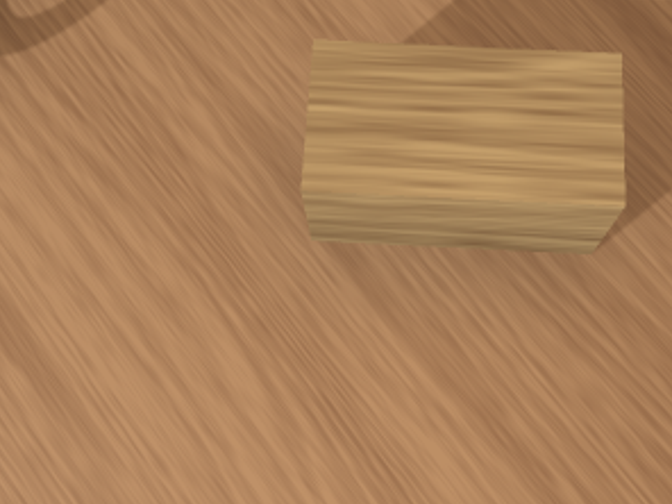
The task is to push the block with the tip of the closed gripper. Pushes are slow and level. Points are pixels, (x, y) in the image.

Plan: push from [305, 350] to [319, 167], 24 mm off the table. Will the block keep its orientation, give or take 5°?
No.

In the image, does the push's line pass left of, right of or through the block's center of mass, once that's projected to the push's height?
Left of it

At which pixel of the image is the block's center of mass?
[458, 151]

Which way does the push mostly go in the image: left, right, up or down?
up
